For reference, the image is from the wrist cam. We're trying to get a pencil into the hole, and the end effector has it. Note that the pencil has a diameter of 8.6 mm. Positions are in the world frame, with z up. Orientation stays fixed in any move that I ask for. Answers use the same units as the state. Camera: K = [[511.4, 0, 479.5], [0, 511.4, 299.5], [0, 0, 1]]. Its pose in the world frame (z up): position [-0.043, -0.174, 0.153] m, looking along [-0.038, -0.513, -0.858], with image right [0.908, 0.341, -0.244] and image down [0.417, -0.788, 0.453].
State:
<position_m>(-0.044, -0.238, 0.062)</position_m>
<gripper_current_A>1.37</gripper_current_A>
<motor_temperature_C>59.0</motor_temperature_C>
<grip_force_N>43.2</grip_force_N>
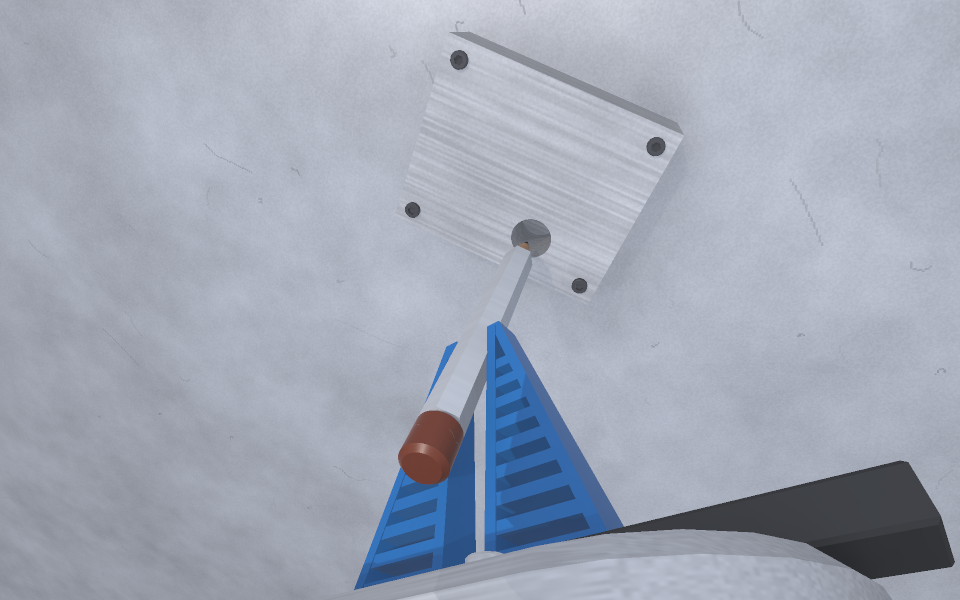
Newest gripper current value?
1.37 A
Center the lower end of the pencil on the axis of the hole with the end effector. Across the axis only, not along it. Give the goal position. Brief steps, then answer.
Now at (-0.044, -0.238, 0.062)
Move by (0.001, 0.000, 0.000)
x: -0.044 + 0.001 = -0.043
y: -0.238 + 0.000 = -0.238
z: 0.062 + 0.000 = 0.062
Final answer: (-0.043, -0.238, 0.062)
